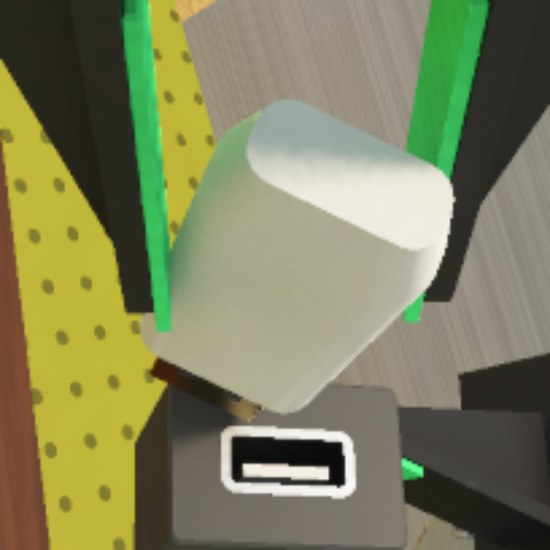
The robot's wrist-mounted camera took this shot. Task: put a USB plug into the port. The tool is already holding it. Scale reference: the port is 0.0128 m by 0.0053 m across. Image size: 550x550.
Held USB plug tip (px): (207, 380)
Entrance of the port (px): (288, 461)
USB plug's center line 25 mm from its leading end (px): (260, 304)
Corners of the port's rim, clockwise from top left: (230, 435), (343, 441), (346, 487), (231, 482)
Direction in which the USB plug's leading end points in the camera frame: [-0.17, 0.28, 0.94]
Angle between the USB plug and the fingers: 18.0 degrees
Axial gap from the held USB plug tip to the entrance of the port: 2 mm
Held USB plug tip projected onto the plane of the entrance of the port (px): (204, 386)
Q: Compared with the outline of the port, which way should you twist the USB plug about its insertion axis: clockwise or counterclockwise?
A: Twist it counterclockwise.
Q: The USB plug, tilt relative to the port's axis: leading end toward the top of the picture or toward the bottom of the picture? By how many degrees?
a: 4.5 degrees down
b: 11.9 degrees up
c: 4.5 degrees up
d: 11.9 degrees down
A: c
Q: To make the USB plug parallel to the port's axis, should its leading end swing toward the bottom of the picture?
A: Yes
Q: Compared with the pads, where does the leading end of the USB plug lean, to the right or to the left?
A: Left
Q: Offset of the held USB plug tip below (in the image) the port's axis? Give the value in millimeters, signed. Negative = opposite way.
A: -8
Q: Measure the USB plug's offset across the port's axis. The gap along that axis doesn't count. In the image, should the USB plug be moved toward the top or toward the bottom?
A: Bottom
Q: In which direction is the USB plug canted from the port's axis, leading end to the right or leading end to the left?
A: Right
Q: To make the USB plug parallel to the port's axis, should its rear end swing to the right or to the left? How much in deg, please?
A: 1.7 degrees right
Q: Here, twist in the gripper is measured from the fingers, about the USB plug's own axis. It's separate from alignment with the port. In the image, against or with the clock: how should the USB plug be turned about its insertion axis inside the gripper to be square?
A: against the clock
